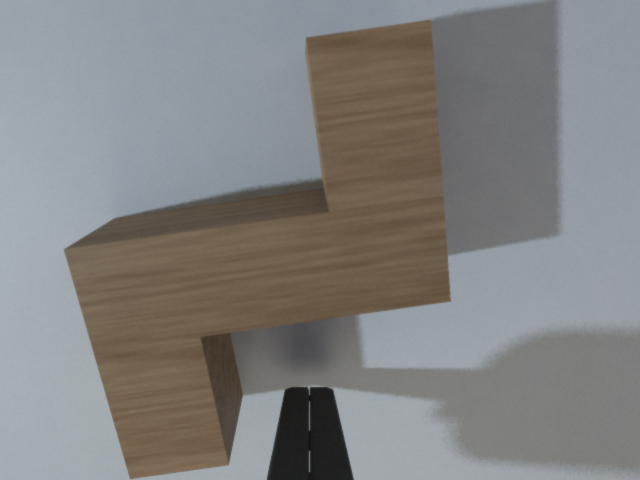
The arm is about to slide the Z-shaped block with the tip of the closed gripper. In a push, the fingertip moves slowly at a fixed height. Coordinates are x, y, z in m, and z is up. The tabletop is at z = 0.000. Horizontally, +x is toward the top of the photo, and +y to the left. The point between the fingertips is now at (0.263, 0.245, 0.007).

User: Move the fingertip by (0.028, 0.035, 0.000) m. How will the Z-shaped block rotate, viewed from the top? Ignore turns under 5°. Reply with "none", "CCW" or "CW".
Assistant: CW
